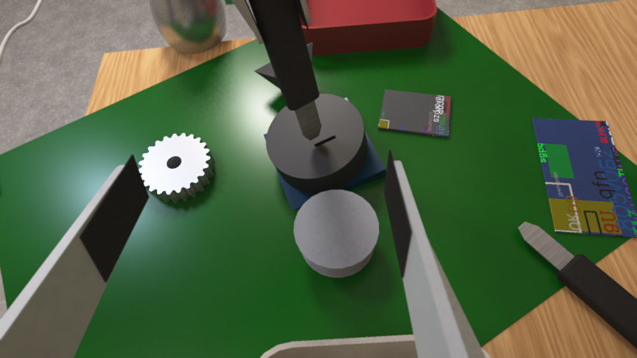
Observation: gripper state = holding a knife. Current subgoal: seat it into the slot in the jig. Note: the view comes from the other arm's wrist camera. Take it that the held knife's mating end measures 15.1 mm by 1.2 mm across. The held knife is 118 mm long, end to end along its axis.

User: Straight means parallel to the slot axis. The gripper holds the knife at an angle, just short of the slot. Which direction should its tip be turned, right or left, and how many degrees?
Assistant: Right, 4 degrees
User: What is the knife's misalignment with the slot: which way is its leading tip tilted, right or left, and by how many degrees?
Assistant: Left, 4 degrees
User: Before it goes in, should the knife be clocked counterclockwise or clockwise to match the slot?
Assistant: clockwise
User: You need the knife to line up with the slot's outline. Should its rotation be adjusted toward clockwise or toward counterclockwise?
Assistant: It should be adjusted toward clockwise.
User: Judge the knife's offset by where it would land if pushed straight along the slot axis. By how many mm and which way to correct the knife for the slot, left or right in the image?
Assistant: 6.3 mm right
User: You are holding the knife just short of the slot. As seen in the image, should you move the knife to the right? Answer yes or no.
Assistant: Yes
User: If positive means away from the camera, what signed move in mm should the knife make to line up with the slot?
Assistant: -2.9 mm
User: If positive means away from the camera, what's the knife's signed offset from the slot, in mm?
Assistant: +2.9 mm
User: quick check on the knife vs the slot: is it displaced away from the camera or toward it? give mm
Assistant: away from the camera, 2.9 mm
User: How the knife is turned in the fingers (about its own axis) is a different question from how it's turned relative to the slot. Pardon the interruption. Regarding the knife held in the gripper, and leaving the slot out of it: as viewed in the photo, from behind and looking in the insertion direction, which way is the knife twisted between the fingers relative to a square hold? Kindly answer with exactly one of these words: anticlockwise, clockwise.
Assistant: anticlockwise
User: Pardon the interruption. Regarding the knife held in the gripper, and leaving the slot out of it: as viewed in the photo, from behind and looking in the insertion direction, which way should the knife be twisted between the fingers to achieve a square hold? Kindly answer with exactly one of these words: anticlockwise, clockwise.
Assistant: clockwise
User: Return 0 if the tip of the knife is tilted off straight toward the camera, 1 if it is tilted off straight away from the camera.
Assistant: 0
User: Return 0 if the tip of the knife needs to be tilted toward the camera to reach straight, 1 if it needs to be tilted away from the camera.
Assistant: 1
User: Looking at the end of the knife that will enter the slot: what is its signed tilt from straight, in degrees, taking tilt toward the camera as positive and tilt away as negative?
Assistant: 8°
